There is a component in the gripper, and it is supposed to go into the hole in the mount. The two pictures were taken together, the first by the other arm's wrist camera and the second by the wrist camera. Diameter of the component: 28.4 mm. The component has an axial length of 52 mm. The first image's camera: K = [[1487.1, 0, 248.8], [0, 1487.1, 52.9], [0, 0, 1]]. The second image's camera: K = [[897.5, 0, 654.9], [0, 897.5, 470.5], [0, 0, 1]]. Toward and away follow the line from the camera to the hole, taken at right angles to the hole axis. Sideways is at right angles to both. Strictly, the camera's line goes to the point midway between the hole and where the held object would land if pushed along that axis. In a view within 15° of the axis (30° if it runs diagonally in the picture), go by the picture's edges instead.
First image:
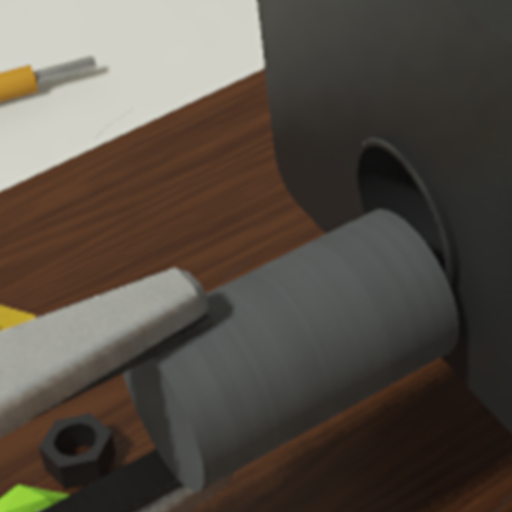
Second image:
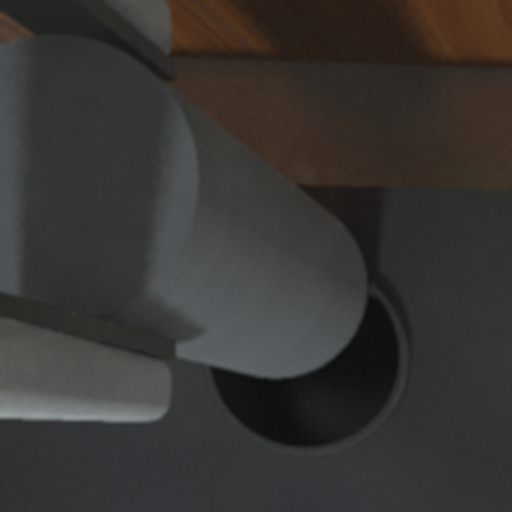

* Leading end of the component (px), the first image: [408, 282]
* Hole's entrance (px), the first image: [399, 222]
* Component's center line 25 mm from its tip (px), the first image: [293, 343]
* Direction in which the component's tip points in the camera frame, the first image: [0.85, -0.36, 0.39]
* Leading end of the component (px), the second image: [275, 286]
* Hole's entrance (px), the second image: [305, 355]
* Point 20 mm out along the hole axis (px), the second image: [259, 336]
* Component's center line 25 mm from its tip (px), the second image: [193, 246]
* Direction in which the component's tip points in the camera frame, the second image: [0.00, 0.00, 1.00]
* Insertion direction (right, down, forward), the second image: [-0.08, 0.00, 1.00]
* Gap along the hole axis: 1.3 mm
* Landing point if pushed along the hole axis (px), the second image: [278, 288]
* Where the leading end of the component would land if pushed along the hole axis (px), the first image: [414, 279]

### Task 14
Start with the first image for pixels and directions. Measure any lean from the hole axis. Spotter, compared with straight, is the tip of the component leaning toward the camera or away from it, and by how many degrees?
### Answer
Away from the camera, 3°

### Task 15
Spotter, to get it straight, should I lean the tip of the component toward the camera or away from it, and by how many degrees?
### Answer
Toward the camera, 3°

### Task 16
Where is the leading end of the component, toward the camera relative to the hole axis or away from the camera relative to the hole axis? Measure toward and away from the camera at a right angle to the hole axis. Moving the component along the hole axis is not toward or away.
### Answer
Away

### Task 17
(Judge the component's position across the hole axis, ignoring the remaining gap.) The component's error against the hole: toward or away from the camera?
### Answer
Away

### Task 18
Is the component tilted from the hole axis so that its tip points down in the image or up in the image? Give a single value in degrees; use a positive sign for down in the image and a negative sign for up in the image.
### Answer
-3

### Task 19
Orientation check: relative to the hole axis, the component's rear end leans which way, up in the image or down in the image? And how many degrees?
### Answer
Down, 3°

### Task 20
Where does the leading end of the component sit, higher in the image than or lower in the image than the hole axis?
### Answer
Lower

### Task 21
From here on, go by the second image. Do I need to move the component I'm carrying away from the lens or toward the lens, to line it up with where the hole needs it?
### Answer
I need to move it toward the lens.

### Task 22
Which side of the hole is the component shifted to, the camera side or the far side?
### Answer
The far side, 8.3 mm.
